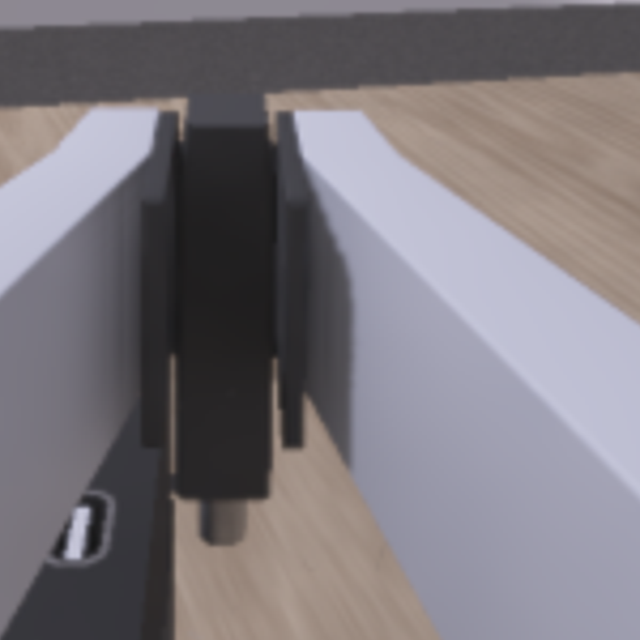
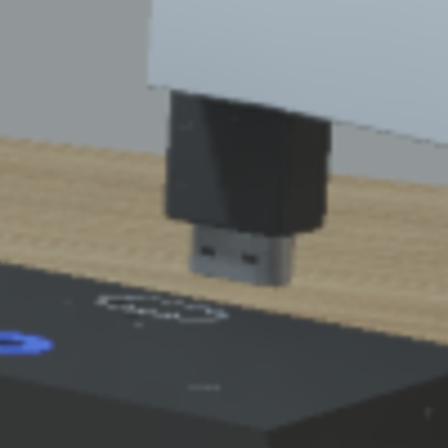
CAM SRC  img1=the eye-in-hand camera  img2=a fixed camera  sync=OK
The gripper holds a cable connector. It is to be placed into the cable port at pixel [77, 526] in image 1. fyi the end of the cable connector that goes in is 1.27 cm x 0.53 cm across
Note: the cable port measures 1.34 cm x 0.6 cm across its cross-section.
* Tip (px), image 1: (222, 515)
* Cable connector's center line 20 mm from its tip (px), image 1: (224, 349)
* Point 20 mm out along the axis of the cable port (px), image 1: (75, 360)
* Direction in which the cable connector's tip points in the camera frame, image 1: [-0.01, 0.98, 0.20]
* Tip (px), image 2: (239, 278)
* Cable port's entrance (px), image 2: (161, 308)
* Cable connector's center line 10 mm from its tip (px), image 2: (245, 191)
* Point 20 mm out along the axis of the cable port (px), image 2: (173, 125)
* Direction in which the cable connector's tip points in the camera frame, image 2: [-0.08, 0.99, 0.14]
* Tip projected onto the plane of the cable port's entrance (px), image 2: (239, 289)
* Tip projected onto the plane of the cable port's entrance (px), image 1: (222, 525)
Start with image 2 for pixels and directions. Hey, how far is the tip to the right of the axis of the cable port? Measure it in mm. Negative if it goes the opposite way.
8
